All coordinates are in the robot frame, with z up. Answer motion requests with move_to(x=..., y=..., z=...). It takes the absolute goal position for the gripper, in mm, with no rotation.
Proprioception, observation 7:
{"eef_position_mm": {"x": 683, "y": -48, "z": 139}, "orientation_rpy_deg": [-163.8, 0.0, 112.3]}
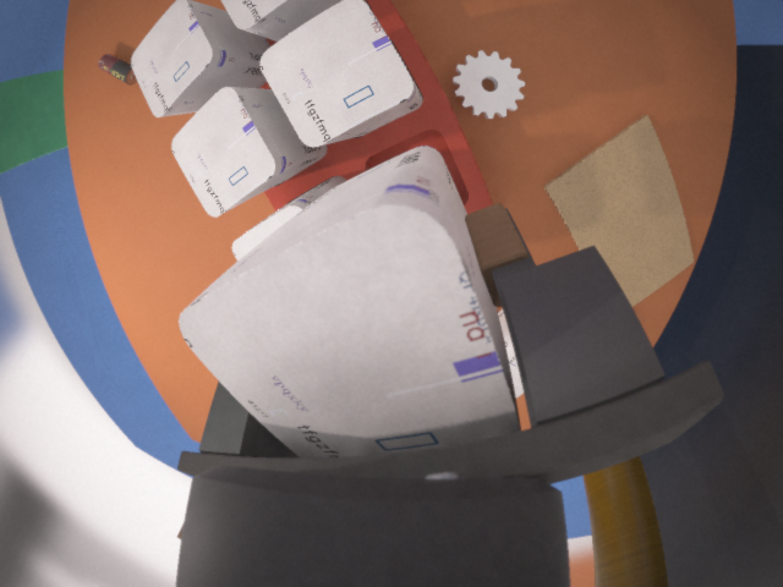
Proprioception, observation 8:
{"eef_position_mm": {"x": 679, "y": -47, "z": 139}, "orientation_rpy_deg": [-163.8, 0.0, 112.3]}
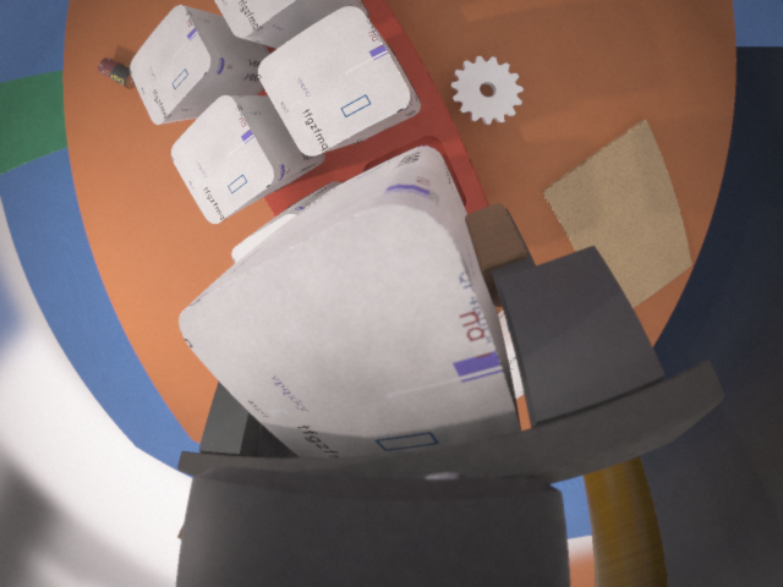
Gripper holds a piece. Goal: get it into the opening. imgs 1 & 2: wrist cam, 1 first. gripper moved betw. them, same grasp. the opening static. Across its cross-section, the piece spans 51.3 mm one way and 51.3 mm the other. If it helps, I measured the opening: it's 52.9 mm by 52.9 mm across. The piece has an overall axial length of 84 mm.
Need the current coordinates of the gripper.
{"x": 679, "y": -47, "z": 139}
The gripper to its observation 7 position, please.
move_to(x=683, y=-48, z=139)
